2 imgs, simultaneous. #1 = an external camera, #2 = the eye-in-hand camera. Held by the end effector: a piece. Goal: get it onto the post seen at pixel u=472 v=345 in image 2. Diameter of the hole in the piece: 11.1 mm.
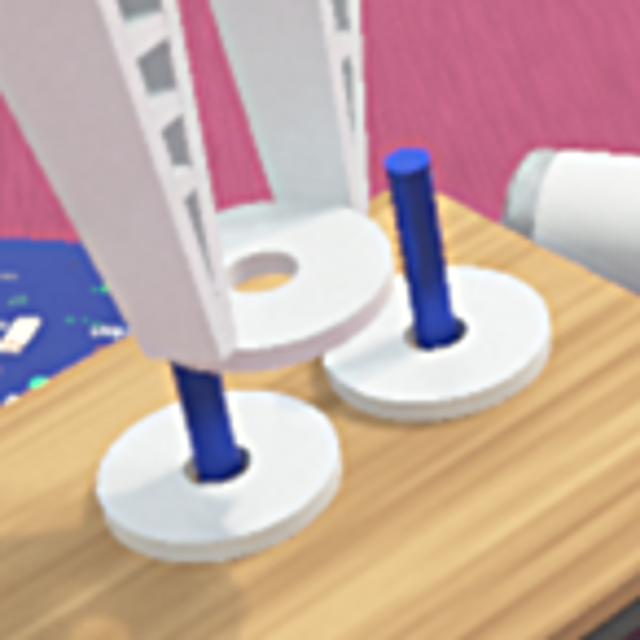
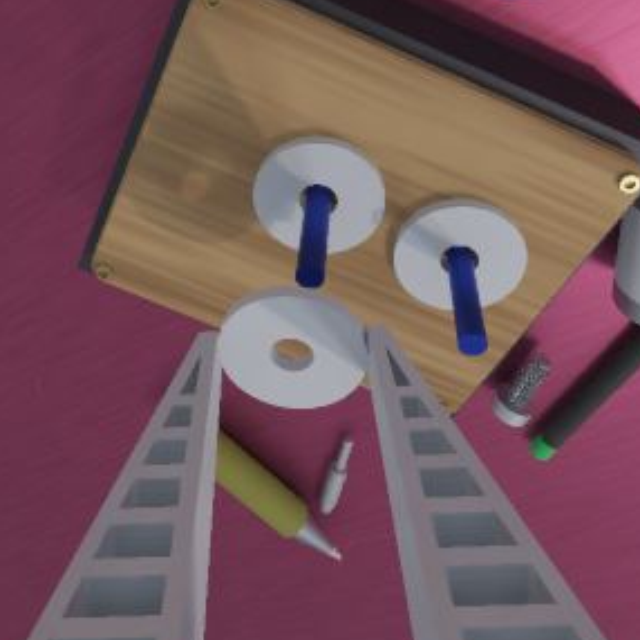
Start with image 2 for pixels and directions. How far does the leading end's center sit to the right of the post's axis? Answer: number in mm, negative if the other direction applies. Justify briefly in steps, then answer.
Leading end at (293, 342), post at (472, 345)
Gap along the axis ≈ 4.2 mm
Pushed straight on, it lands at (294, 331)
Its miss has a component of 177.9 px to the left
Scale that way ≈ 3.98 px/mm
Offset = 177.9 / 3.98 = 44.7 mm
Final answer: -44.7
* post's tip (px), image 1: (407, 159)
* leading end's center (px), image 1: (266, 296)
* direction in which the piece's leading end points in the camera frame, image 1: [0.08, 0.82, 0.56]
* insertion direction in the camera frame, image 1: [0.08, 0.82, 0.56]
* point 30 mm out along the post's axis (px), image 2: (488, 444)
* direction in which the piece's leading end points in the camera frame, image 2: [0.13, -0.49, 0.86]
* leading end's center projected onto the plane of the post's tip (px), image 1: (271, 319)

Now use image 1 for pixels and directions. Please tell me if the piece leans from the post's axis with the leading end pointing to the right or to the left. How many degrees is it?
0°
